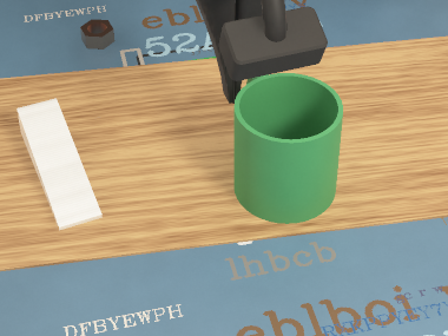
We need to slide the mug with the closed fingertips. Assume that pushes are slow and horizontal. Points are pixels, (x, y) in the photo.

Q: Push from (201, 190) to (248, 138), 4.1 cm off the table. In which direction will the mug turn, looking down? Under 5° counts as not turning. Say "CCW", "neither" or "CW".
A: CW
